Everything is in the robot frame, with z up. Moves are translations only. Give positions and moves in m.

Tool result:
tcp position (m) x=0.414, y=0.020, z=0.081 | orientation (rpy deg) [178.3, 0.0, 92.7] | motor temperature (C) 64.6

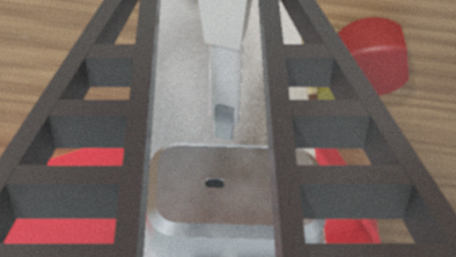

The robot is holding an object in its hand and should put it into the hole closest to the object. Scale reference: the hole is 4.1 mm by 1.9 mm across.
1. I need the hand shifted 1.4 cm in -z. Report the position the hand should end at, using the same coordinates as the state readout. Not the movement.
x=0.414, y=0.020, z=0.067
